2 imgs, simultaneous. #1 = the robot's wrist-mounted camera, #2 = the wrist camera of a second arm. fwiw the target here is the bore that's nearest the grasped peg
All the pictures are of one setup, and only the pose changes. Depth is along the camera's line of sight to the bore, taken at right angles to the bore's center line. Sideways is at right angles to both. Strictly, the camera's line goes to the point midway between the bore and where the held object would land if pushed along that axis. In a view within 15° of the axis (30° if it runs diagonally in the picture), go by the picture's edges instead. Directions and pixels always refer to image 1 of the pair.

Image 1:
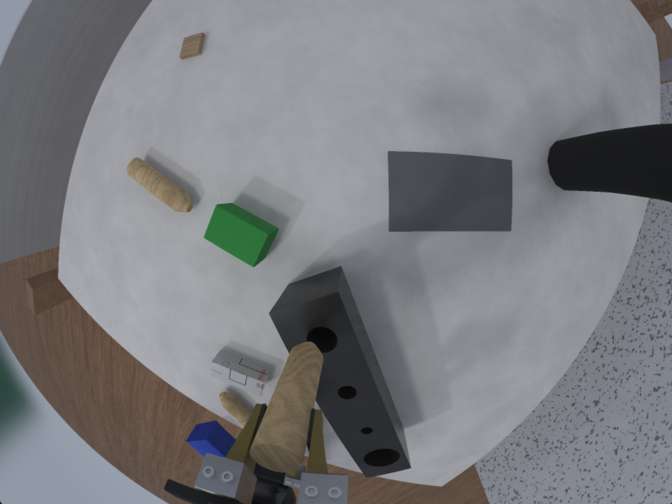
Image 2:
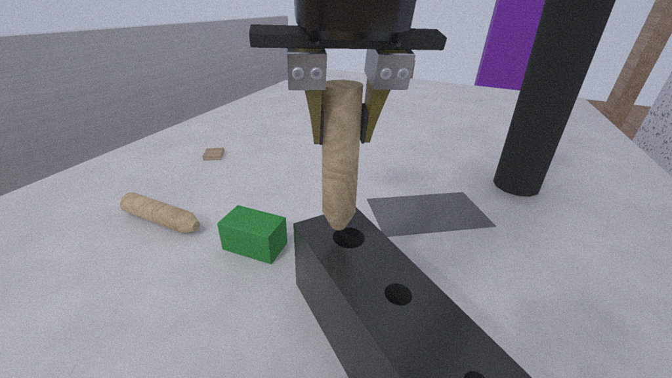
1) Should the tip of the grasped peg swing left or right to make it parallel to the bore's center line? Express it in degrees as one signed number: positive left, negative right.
+1

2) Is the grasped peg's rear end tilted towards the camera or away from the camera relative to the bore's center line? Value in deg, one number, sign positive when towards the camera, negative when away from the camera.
+1

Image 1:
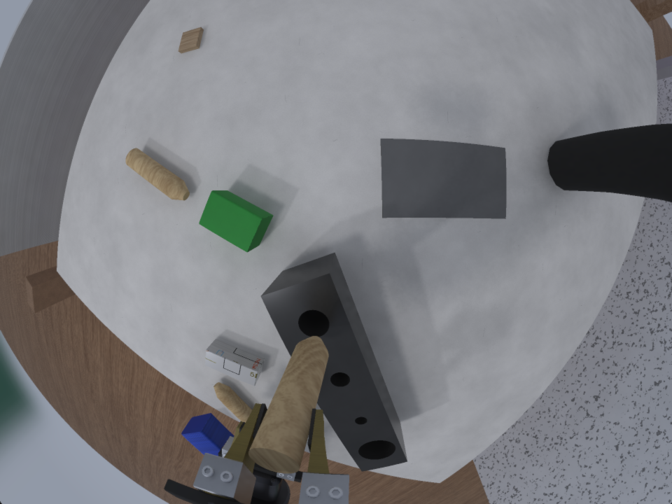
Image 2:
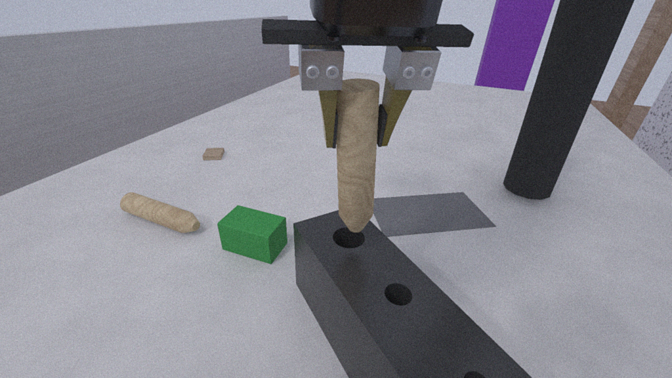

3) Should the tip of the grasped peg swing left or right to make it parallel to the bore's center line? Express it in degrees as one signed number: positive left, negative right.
+3

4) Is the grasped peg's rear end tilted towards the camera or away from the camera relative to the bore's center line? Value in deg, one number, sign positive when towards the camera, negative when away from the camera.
-4

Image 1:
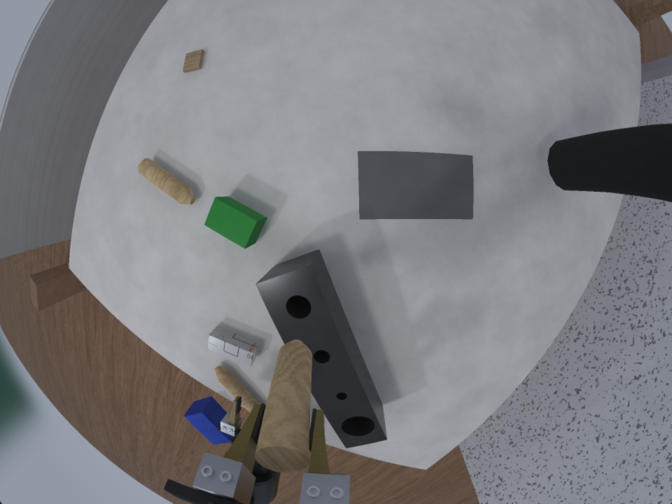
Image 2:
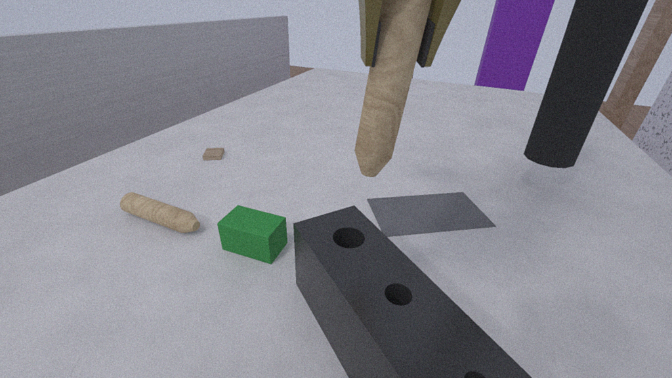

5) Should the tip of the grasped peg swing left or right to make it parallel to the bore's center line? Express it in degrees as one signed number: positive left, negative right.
-6

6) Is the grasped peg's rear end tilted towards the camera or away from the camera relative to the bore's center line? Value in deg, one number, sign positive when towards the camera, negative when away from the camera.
+2

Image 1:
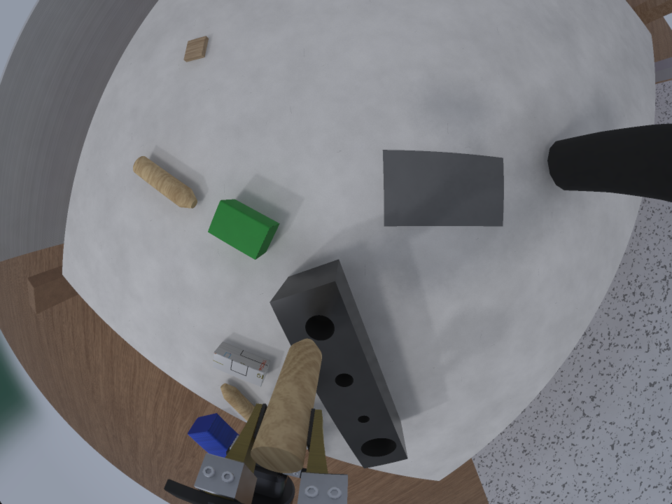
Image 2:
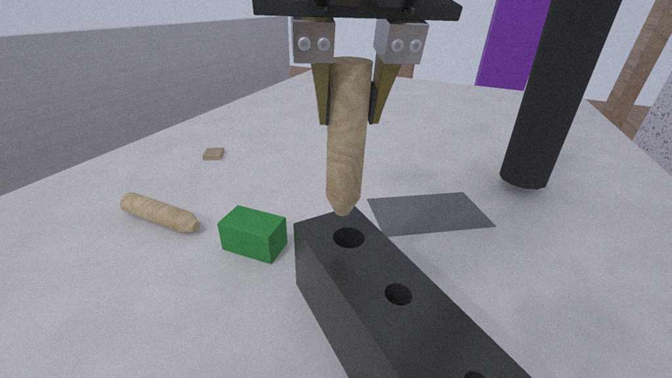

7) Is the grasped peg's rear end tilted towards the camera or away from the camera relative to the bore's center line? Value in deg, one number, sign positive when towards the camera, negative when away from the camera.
-1

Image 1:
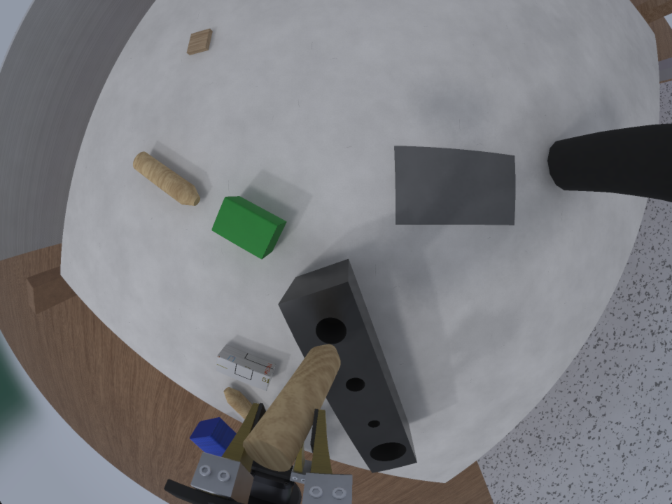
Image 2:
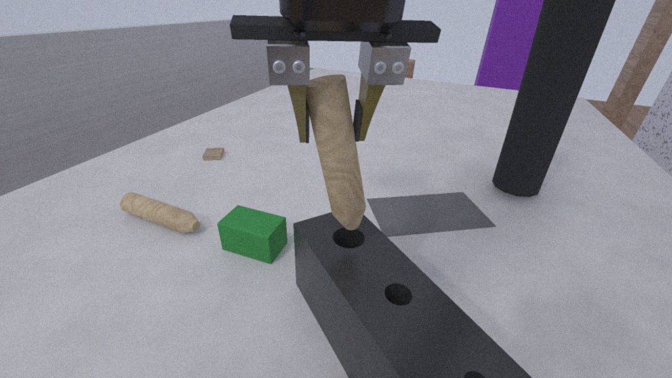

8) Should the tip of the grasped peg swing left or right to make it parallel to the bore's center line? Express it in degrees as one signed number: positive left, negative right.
+12

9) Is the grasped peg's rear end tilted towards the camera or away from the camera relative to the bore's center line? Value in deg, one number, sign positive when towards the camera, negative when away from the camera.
0
